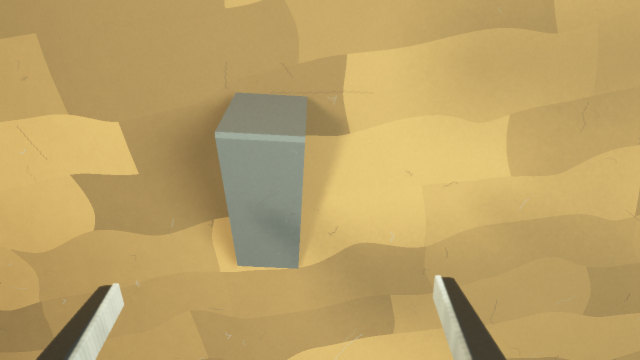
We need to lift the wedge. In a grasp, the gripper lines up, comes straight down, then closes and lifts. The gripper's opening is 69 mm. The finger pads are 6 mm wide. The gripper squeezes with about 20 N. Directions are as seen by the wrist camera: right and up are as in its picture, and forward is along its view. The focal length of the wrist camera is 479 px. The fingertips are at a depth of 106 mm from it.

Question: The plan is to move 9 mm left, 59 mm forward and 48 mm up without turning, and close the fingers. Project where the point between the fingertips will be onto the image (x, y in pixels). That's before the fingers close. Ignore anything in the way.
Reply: (265, 111)

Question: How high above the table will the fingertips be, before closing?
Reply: 21 mm

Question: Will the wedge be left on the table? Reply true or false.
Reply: false

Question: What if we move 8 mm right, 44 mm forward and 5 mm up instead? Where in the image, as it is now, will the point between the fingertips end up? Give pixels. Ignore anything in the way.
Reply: (315, 243)

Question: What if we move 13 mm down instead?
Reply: (277, 347)

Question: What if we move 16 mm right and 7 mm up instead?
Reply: (349, 260)

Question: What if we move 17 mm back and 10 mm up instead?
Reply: (269, 257)

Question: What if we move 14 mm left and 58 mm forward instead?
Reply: (250, 251)
